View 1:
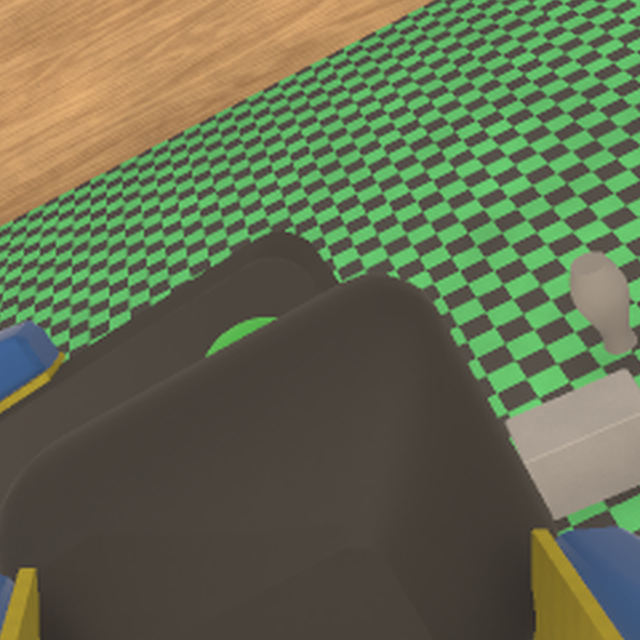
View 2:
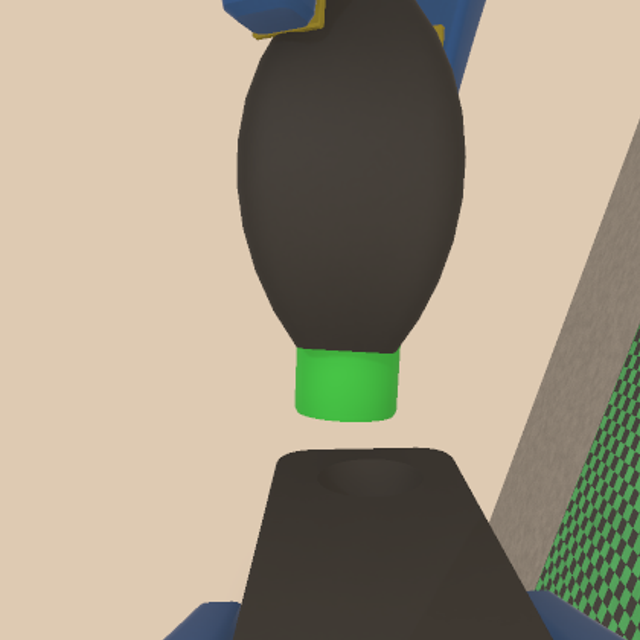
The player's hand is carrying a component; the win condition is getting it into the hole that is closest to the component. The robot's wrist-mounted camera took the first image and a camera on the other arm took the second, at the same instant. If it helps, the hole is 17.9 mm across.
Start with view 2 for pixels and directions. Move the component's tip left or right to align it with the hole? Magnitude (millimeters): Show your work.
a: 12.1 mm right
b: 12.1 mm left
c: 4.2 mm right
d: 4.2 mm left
Tip at (345, 412), hole at (370, 476)
Gap along the axis ≈ 9.8 mm
Pushed straight in, it lands at (346, 465)
Its miss has a component of 24.4 px left
Scale that way ≈ 5.79 px/mm
Offset = 24.4 / 5.79 = 4.2 mm
Final answer: c
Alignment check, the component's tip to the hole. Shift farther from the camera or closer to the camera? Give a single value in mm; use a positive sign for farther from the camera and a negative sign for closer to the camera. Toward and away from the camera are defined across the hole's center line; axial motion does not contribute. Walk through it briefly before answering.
View 2: tip at (345, 412), hole at (370, 476)
View 1: tip at (270, 382), hole at (258, 402)
Let g be the gap along the axis, d the offset away from view 2's camera, and s the offset to the right in view 2
s ≈ -4.2 mm
In view 2 it looks 11.1 mm out along the axis: 0.94 g + 0.35 d + 0.01 s = 11.1
In view 1 it looks -2.7 mm out along the axis: 0.37 g - 0.66 d + 0.66 s = -2.7
Solving: g = 9.8 mm, d = 5.4 mm
Final answer: -5.4
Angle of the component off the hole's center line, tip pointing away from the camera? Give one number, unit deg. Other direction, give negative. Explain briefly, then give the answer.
Tip at (345, 412)
50 mm back along its center line: (360, 103)
If it were straight, that would be at (342, 96)
The difference has a component of 5.1 px farther from the camera
At about 1.33 px/mm, that's 5.1 / 1.33 = 3.8 mm
Its back end leans asin(3.8 / 50) = 4° that way, so its tip points closer to the camera
Final answer: -4
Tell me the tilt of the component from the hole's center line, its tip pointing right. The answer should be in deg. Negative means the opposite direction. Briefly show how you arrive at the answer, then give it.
Tip at (345, 412)
50 mm back along its center line: (360, 103)
If it were straight, that would be at (342, 96)
The difference has a component of 17.9 px right
At about 6.42 px/mm, that's 17.9 / 6.42 = 2.8 mm
Its back end leans asin(2.8 / 50) = 3° that way, so its tip points left
Final answer: -3
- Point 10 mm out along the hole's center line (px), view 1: (250, 431)
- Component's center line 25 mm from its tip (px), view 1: (274, 469)
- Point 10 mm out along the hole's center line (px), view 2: (370, 419)
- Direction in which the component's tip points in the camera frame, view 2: [-0.06, 0.98, 0.18]
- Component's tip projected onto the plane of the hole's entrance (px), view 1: (276, 357)
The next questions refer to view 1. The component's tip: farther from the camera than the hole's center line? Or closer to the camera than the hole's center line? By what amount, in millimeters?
6.8 mm closer
